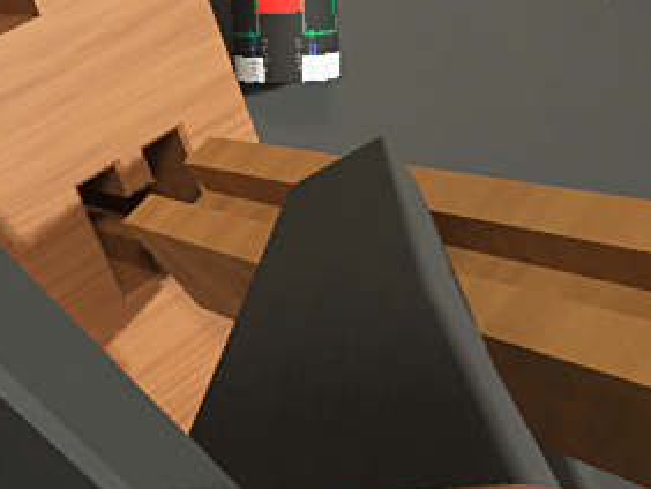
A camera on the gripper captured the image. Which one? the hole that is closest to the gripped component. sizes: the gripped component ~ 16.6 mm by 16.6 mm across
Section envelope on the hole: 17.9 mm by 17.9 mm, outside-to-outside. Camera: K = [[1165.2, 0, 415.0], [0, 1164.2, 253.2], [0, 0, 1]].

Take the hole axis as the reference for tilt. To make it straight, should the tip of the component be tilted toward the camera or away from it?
The tip should be tilted 10° toward the camera.

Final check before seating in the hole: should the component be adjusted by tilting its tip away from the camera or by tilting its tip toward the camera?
It should be adjusted by tilting its tip 10° toward the camera.

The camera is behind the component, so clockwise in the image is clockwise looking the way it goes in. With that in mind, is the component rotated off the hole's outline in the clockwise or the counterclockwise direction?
It's rotated off in the counterclockwise direction.

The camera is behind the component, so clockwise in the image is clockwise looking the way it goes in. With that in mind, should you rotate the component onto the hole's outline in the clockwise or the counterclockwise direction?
Rotate it in the clockwise direction.

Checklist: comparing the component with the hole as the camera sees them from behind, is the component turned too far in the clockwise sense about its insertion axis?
No
